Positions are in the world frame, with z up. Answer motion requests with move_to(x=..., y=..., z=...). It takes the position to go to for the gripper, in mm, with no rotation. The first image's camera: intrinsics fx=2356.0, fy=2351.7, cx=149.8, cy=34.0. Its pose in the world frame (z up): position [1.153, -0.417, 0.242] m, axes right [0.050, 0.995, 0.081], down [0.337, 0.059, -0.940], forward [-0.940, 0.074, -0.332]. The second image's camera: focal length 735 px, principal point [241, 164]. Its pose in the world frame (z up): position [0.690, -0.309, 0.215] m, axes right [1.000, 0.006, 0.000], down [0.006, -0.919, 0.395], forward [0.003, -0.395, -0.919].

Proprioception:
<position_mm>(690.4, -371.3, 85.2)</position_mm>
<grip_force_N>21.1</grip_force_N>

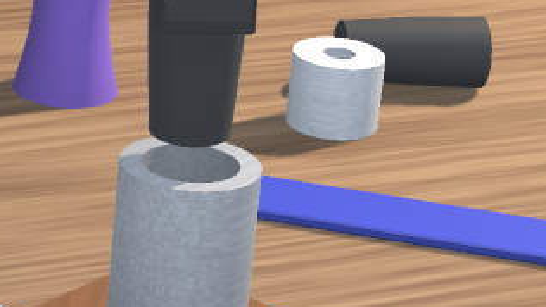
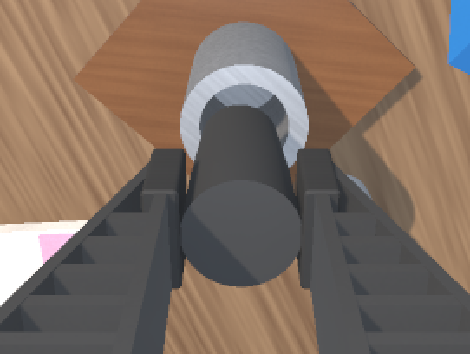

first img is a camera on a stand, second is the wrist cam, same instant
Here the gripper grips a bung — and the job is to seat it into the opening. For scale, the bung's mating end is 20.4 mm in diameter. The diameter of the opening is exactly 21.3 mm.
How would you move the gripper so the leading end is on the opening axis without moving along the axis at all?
move_to(x=691.5, y=-370.6, z=85.2)
